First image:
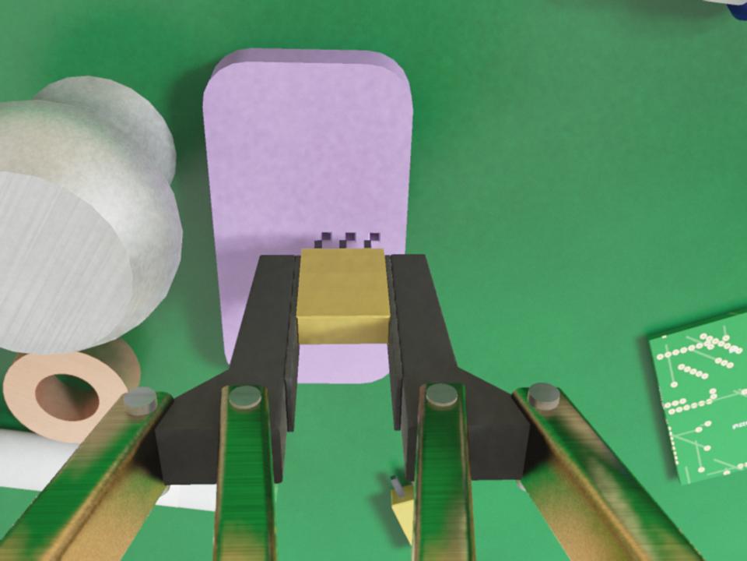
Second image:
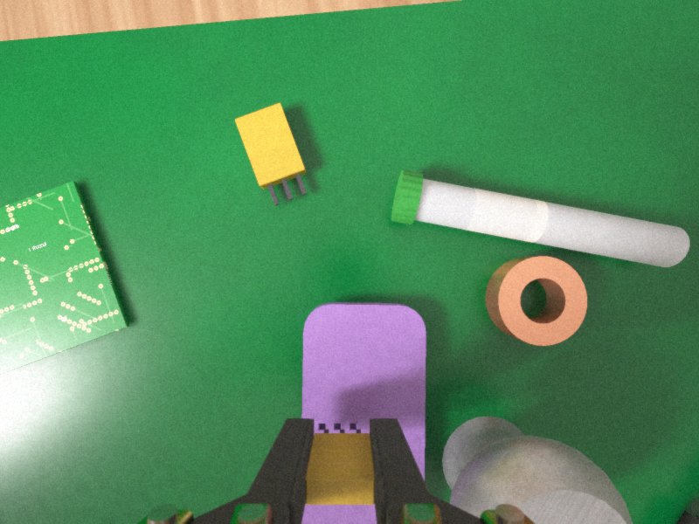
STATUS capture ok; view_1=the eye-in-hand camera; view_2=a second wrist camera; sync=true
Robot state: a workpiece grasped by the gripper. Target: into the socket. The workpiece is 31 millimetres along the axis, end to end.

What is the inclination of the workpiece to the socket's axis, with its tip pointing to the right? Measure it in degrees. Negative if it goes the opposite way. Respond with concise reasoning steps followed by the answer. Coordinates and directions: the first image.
Tip at [342, 243]
30 mm back along its center line: [343, 326]
If it were straight, that would be at [341, 329]
The difference has a component of 1.7 px to the right
At about 5.68 px/mm, that's 1.7 / 5.68 = 0.3 mm
Its tail end leans asin(0.3 / 30) = 1° that way, so its tip points to the left
Final answer: -1
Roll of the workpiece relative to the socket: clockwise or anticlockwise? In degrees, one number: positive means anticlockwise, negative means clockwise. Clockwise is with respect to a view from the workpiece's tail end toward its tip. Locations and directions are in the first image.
1
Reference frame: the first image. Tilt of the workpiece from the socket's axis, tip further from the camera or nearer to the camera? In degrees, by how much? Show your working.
If it were straight, the workpiece would be seen about 30° from end-on
It's seen about 29° from end-on
Its tail end leans 30 - 29 = 1° nearer to the camera, so its tip points further from the camera
Final answer: Further, 1°
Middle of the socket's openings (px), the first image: [350, 237]
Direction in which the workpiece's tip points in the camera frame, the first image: [-0.04, -0.53, 0.85]
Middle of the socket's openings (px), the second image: [337, 427]
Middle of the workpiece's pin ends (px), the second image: [342, 431]
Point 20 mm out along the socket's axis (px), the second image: [336, 457]
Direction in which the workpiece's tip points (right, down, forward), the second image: [0.00, 0.00, 1.00]
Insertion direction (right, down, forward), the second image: [-0.01, 0.02, 1.00]
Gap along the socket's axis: 3.0 mm
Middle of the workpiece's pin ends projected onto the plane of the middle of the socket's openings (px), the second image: [342, 427]
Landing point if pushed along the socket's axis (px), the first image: [342, 236]
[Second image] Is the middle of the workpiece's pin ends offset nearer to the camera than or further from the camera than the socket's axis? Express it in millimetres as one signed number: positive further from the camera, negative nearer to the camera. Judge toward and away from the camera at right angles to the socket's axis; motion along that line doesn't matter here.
0.2
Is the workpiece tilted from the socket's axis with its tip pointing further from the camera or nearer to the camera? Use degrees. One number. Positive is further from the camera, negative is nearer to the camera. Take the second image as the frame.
-1
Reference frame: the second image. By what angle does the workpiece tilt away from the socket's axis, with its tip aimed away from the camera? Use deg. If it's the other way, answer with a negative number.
-1
